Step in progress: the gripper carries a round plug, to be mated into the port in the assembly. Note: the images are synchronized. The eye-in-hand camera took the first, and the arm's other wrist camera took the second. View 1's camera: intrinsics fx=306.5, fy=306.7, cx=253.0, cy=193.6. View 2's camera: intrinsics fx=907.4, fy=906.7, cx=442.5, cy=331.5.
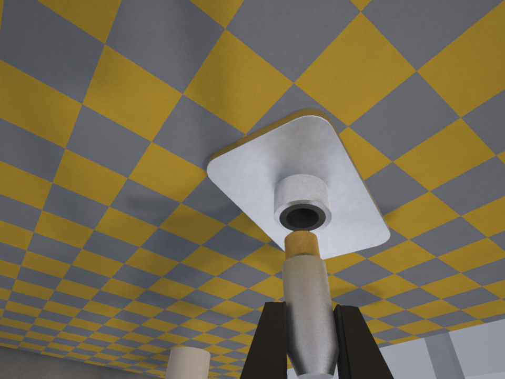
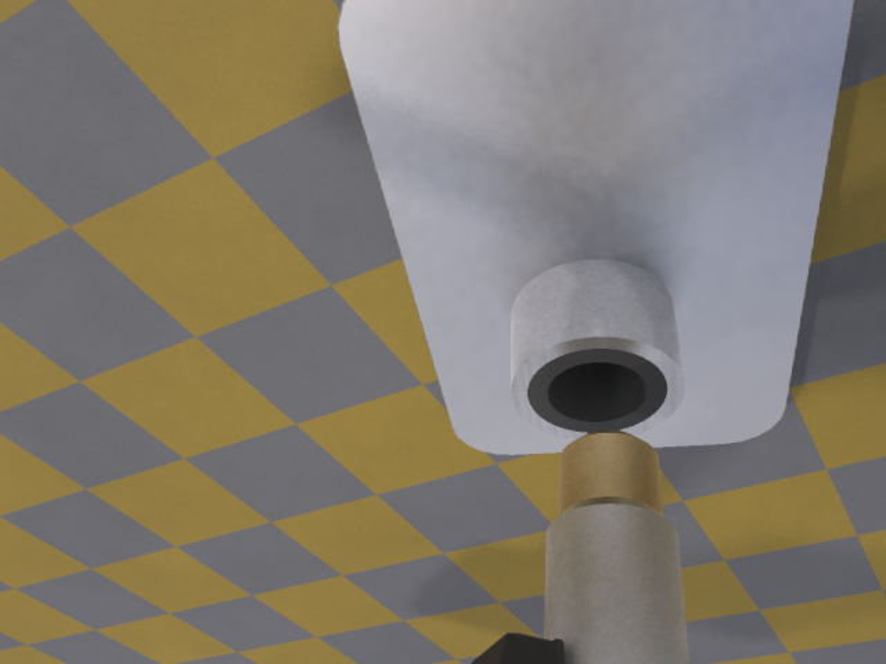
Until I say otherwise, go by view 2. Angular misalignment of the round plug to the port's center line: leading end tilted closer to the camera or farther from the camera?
farther
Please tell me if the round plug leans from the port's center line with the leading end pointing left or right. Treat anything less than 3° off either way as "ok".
ok
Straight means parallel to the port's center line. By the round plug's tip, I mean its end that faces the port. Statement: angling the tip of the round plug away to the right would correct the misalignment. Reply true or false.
false
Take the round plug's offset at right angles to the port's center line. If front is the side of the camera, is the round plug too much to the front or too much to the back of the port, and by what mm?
Too much to the back, 0.9 mm.
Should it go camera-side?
Yes.
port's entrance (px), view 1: [302, 218]
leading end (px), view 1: [300, 235]
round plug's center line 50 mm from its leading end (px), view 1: [314, 371]
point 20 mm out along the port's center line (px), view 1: [305, 258]
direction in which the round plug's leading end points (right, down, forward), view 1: [0.01, -0.75, 0.66]
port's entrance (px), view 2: [596, 392]
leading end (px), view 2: [608, 449]
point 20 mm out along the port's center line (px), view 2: [605, 514]
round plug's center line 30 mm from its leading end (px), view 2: [615, 659]
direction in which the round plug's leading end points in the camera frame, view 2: [0.09, -0.74, 0.67]
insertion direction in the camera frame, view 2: [0.06, -0.75, 0.66]
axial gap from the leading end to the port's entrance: 9.4 mm
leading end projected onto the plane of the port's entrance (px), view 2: [604, 396]
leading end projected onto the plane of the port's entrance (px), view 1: [299, 218]
